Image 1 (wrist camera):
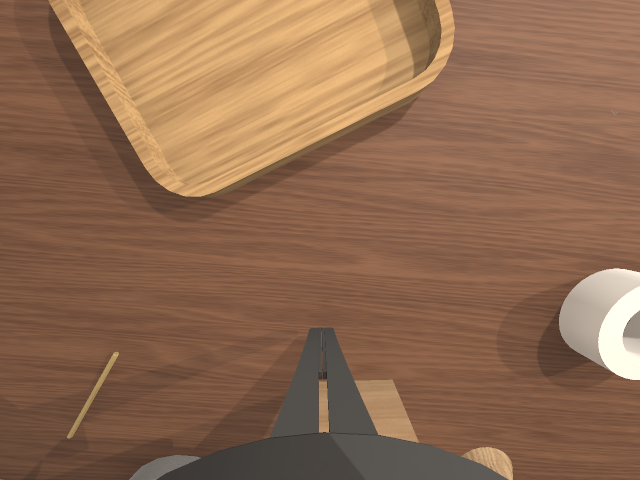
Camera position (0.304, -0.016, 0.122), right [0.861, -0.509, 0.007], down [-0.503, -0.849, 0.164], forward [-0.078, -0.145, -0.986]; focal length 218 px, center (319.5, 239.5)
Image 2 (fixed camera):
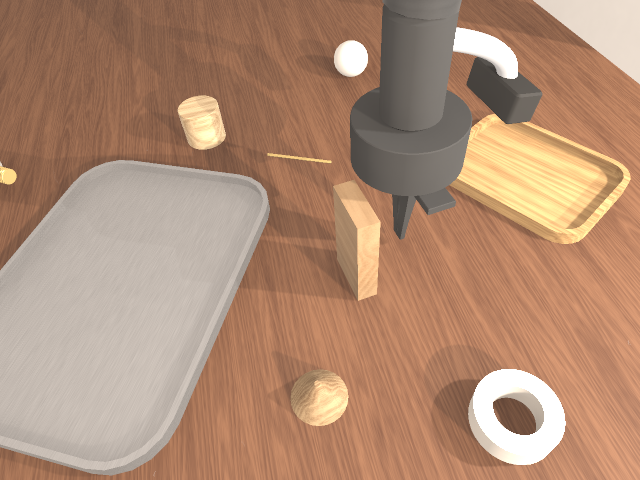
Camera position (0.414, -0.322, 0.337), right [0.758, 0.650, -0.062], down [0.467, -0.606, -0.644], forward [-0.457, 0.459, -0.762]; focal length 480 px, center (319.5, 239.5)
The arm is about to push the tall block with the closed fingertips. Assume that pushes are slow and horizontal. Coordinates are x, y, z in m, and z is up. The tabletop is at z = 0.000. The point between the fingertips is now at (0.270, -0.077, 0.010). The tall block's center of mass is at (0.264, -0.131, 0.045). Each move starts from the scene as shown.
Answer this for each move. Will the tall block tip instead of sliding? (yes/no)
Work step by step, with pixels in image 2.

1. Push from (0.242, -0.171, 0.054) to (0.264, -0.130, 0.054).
Center of mass: (356, 243)
Path: (300, 253) to (356, 234)
The push is 0.054 m up, and the edge of the base is 0.009 m past the center of mass.
Tipping takes table friction over about 0.2, and most tables have more.
Answer: yes

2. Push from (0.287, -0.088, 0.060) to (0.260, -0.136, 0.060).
Center of mass: (356, 243)
Path: (413, 210) to (347, 232)
The push is 0.060 m up, and the edge of the base is 0.009 m past the center of mass.
Tipping takes table friction over about 0.1, and most tables have more.
Answer: yes
